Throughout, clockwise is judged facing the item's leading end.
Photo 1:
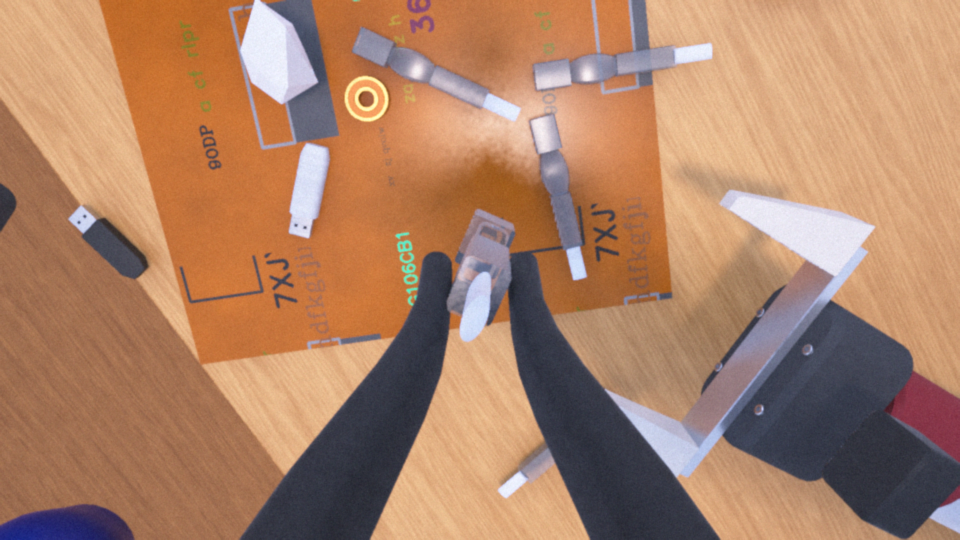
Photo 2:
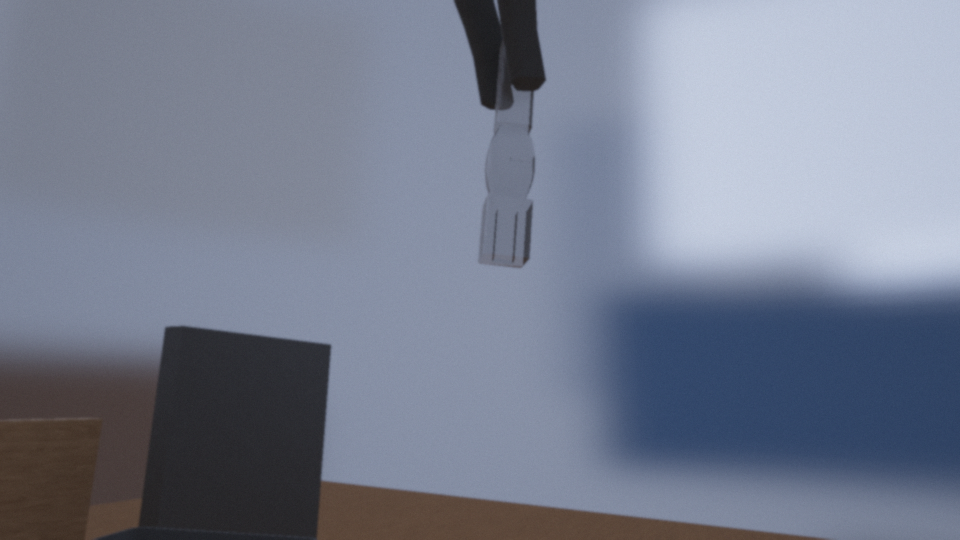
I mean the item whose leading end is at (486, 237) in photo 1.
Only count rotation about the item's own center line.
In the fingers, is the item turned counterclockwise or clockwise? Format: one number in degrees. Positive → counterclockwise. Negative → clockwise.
24
